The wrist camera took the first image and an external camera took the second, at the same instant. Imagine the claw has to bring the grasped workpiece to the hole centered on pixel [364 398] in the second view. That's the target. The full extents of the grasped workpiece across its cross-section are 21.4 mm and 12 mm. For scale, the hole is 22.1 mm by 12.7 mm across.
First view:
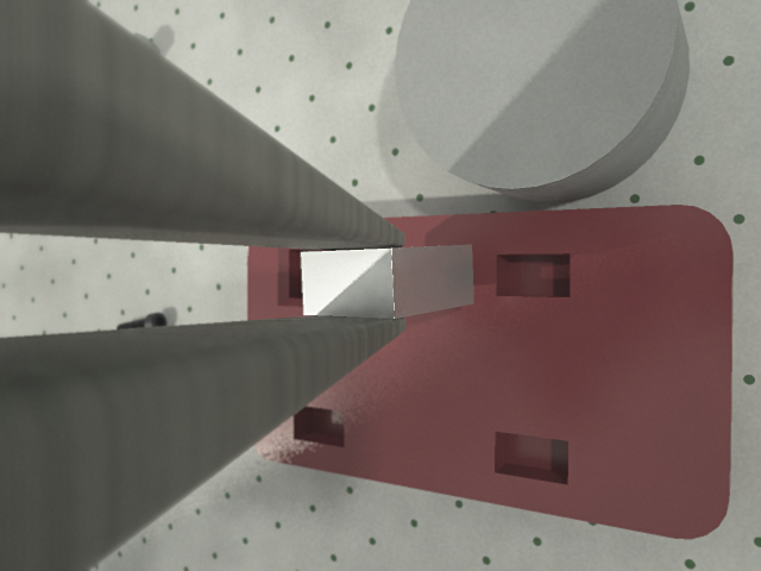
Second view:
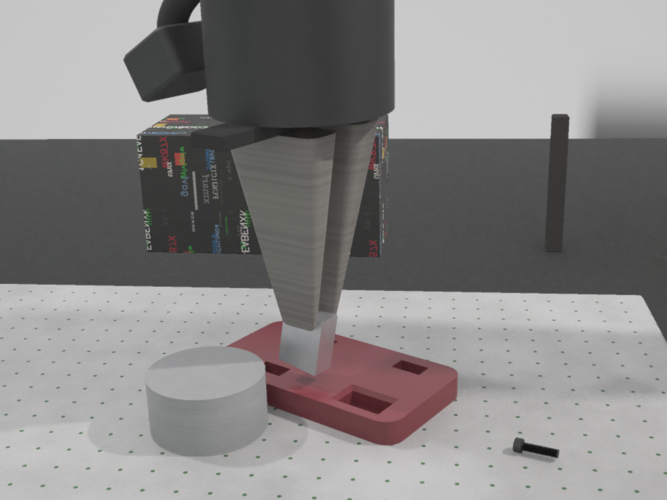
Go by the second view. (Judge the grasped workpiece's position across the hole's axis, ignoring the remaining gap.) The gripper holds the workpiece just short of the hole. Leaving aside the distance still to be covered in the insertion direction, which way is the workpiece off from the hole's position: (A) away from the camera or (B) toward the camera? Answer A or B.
A

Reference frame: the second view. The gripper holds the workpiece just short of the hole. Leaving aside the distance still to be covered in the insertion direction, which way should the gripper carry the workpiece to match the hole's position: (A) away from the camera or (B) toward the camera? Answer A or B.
B

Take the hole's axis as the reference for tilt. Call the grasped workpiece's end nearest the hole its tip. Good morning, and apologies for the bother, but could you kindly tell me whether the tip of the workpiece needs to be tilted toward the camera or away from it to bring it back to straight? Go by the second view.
Toward

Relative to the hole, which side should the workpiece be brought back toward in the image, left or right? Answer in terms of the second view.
Right

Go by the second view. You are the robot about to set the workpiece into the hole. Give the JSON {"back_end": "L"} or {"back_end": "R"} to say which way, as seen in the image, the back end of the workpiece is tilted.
{"back_end": "R"}
